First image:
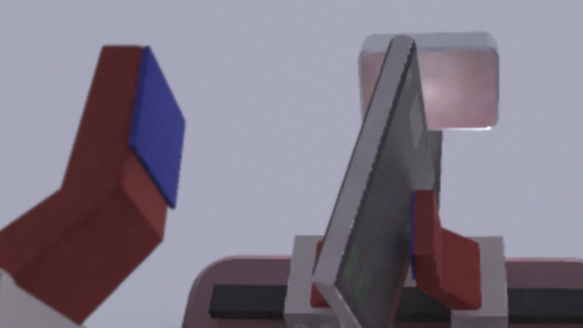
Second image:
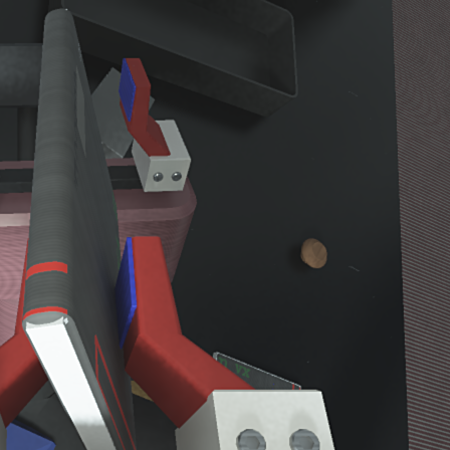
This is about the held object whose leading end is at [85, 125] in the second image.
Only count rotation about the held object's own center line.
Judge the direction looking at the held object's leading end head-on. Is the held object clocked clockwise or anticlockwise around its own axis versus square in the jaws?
Clockwise
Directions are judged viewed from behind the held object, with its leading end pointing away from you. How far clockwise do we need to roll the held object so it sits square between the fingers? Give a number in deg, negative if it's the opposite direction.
15
